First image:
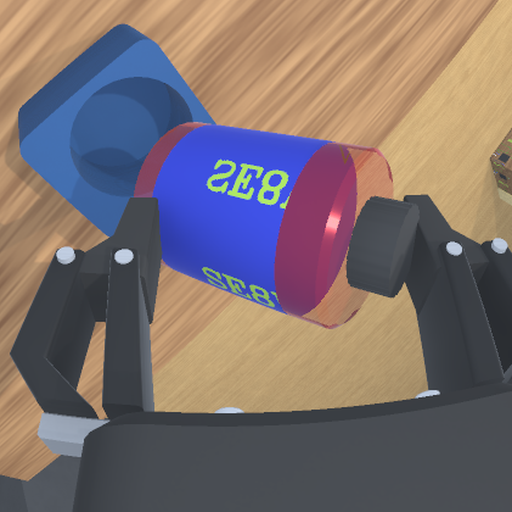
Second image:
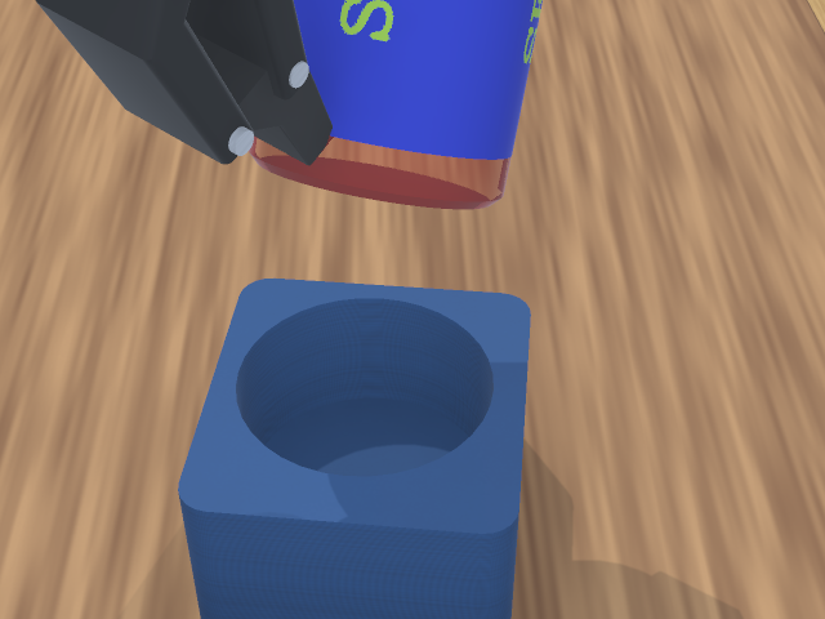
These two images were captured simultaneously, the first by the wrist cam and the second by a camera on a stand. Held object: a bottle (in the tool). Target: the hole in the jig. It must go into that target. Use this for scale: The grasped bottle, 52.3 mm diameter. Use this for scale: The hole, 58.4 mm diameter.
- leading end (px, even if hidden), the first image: (184, 194)
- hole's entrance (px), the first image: (133, 139)
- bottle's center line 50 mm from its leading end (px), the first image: (309, 227)
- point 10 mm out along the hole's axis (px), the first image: (139, 148)
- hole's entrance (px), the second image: (364, 380)
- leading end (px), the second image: (375, 180)
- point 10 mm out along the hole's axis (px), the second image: (363, 347)
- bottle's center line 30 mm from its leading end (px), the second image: (401, 32)
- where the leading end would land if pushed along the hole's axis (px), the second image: (380, 370)
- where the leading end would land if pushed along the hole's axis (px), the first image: (144, 138)
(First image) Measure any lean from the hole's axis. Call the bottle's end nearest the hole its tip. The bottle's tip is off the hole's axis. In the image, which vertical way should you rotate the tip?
Up
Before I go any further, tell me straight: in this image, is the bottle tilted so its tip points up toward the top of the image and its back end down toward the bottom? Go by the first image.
No
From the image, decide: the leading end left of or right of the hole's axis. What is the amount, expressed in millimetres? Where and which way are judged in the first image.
right, 4.8 mm
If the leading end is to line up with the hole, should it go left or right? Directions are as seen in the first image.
left
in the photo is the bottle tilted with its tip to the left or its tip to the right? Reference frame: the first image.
left
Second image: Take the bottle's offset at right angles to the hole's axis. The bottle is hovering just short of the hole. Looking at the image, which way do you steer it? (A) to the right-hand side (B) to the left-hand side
B
